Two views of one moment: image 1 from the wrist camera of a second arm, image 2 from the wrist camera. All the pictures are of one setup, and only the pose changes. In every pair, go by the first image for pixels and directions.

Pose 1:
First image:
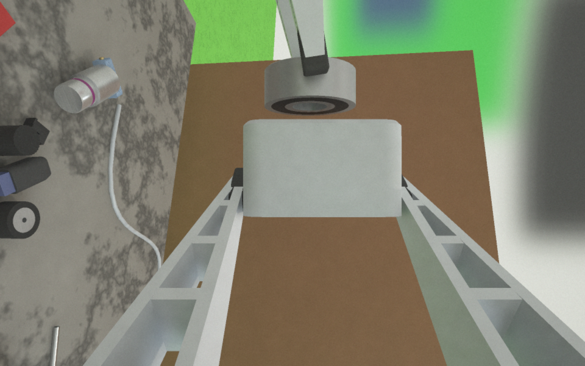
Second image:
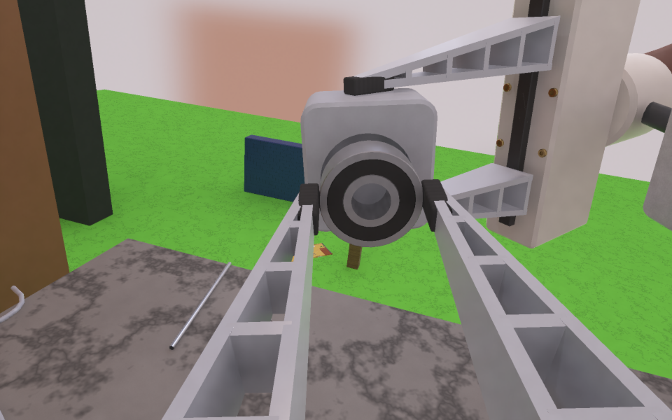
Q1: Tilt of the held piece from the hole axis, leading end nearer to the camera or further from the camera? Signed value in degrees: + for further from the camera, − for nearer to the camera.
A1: 0
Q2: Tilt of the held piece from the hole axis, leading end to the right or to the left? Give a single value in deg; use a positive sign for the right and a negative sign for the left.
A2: 0
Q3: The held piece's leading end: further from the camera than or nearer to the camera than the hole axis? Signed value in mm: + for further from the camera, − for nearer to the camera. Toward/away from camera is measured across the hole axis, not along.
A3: 0

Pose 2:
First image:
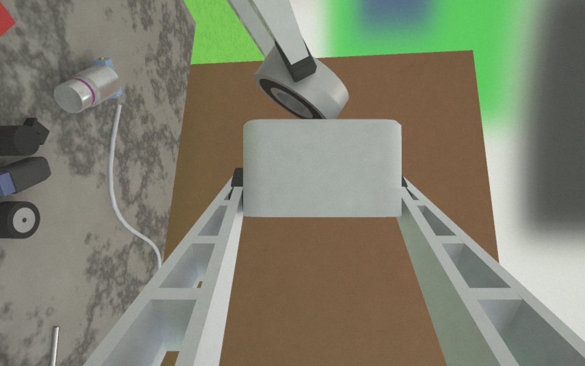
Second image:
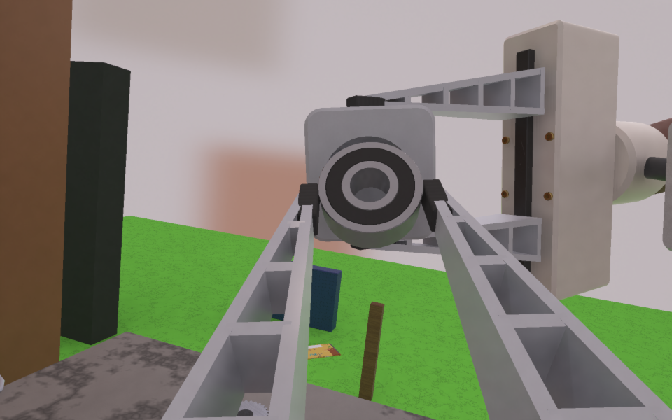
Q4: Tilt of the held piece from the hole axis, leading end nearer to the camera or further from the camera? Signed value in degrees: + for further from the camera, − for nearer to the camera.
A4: -4
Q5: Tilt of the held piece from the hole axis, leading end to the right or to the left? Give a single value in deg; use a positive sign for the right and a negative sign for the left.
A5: -33
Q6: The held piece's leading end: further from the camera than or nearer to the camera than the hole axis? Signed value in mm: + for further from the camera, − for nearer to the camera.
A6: 0

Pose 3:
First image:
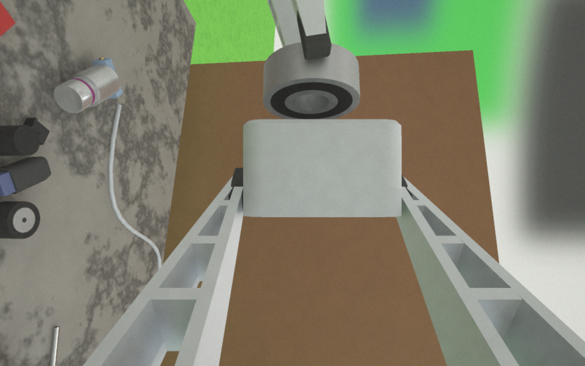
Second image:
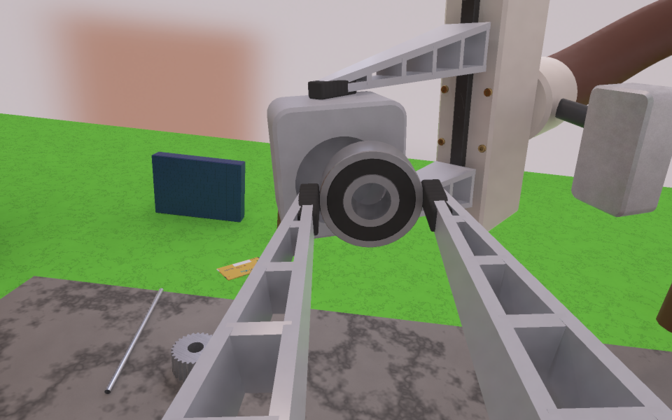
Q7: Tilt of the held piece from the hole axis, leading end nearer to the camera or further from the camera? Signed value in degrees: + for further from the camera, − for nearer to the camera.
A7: -13
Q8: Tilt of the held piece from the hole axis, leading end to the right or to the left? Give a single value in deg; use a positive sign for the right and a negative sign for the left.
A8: 1
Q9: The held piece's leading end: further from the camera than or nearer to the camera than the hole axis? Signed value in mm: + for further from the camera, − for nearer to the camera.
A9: -8

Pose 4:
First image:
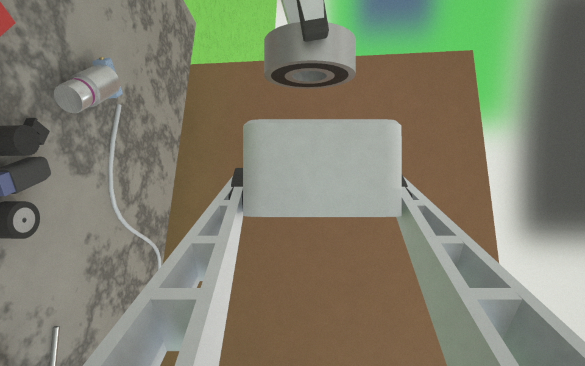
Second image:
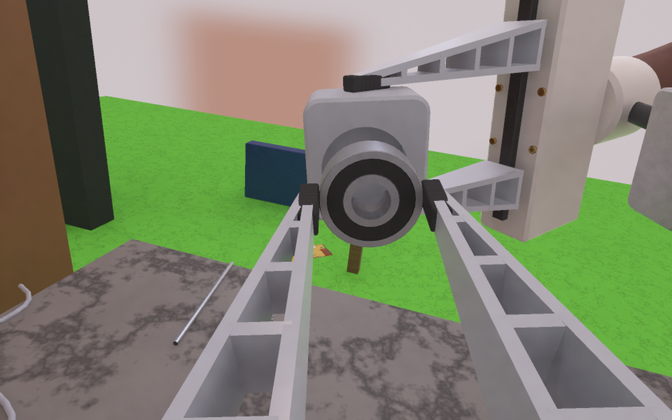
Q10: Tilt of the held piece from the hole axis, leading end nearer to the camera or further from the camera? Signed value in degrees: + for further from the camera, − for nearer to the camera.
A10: 0
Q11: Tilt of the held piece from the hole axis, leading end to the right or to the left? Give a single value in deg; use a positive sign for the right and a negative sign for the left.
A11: 0
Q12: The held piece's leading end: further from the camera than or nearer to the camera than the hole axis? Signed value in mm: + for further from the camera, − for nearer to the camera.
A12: 0

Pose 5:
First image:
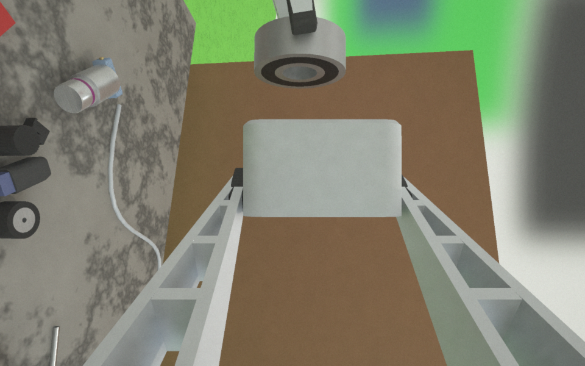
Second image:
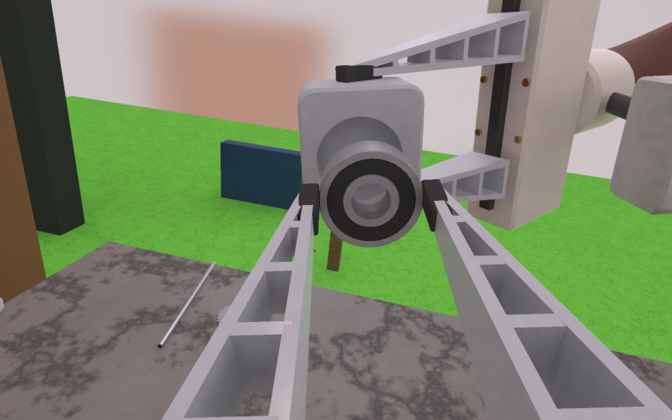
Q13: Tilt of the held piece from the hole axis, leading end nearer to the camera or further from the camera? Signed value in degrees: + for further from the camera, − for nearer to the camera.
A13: -4
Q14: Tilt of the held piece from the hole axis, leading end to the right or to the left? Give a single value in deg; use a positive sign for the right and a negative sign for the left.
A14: 0
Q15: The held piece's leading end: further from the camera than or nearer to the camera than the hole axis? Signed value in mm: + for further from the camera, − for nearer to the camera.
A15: -1
